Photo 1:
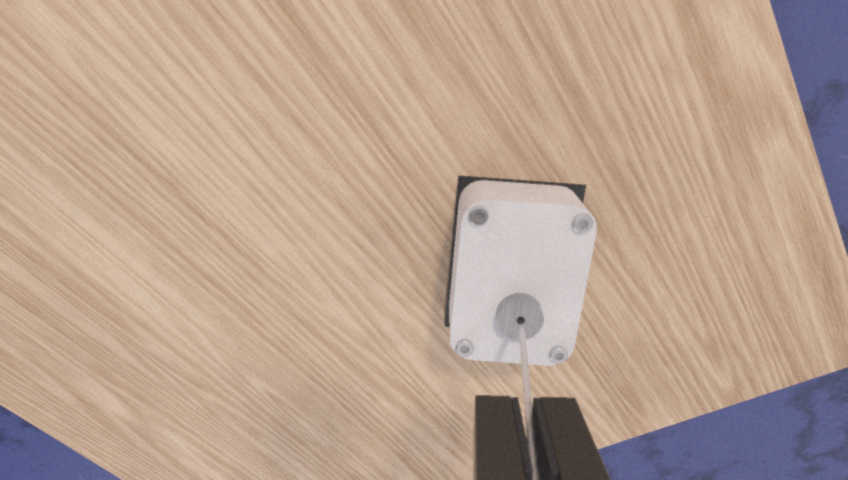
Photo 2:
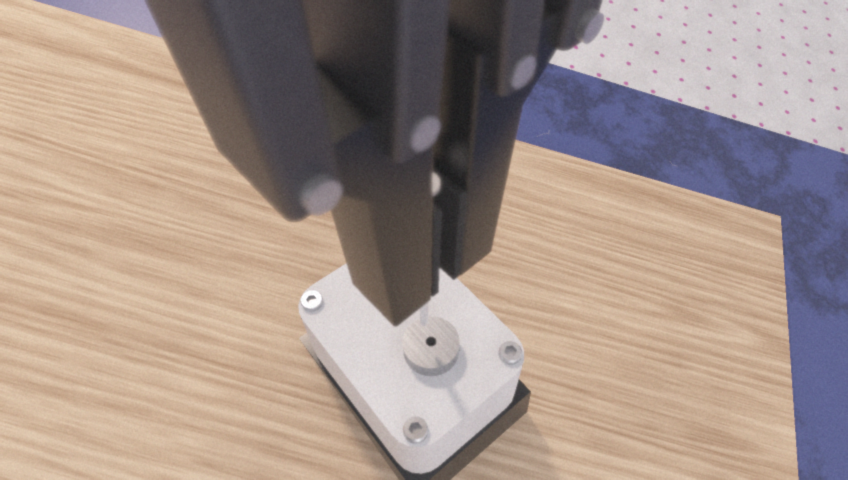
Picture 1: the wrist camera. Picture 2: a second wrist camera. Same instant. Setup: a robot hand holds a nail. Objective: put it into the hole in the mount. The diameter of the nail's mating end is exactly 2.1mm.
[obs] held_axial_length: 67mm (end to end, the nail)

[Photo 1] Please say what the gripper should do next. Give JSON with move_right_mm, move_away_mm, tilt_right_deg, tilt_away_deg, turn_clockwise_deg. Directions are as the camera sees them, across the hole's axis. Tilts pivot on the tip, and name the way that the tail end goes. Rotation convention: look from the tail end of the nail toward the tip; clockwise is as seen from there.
{"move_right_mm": 0.3, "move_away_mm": 2.0, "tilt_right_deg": 6, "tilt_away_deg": -5, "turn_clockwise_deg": 0}
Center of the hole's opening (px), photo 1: x=520, y=320
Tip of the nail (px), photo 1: x=521, y=326
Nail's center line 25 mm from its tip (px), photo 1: x=525, y=377
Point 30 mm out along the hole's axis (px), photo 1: x=534, y=369
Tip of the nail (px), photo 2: x=423, y=325
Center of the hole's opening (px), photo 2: x=431, y=341
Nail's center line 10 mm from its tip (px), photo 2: x=424, y=312
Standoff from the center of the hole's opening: 7.7 mm
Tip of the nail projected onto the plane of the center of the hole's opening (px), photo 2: x=424, y=339
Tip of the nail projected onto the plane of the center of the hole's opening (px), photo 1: x=518, y=315
